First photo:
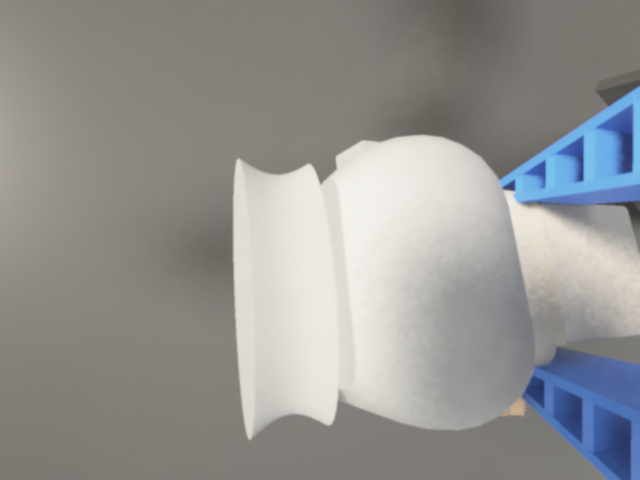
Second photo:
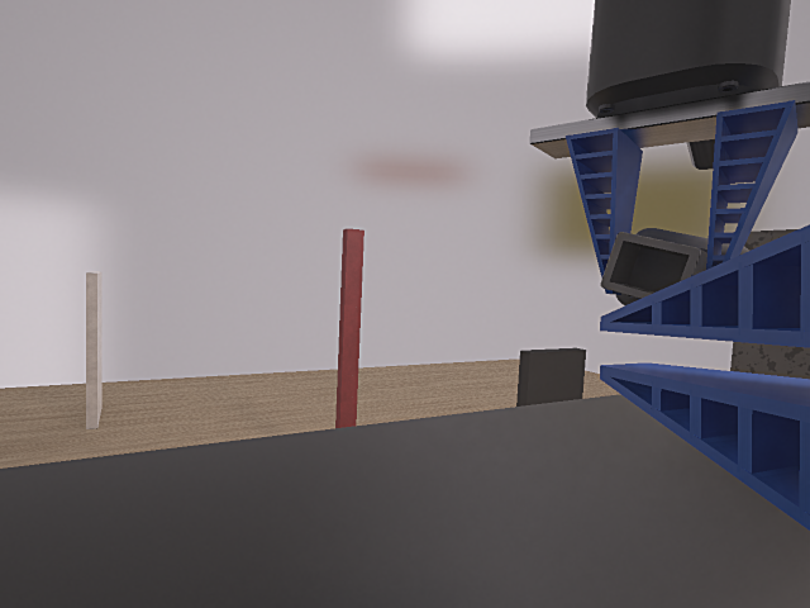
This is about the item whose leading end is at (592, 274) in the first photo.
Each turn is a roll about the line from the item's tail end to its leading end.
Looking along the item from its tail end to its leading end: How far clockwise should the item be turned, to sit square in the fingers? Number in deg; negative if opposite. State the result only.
13
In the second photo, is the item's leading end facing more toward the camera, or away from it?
toward
